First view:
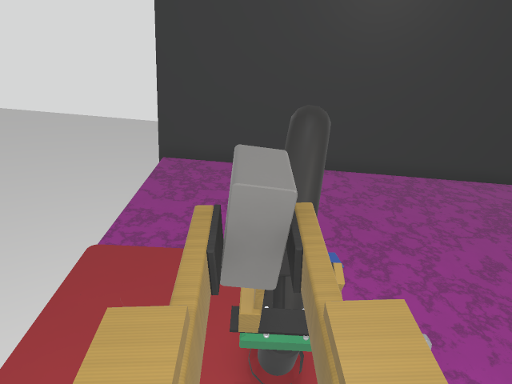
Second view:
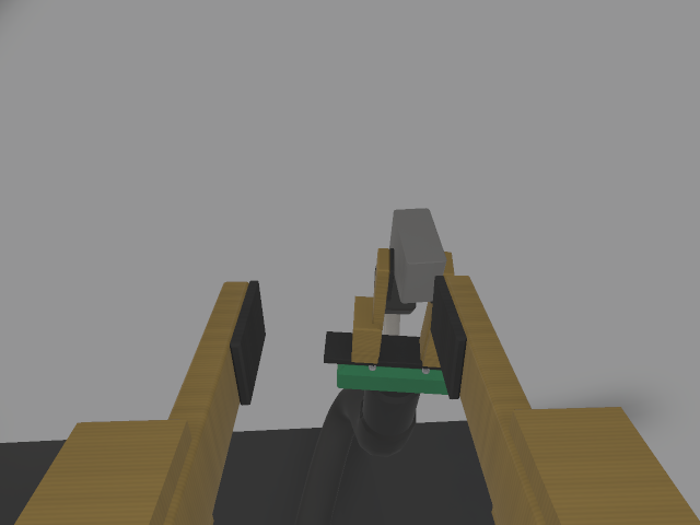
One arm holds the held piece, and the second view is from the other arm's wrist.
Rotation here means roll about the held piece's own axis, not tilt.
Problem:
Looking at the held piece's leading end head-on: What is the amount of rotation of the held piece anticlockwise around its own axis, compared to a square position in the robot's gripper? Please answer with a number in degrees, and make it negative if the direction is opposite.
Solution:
9

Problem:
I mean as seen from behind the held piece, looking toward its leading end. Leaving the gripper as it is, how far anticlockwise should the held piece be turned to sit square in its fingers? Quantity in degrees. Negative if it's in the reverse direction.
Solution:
9
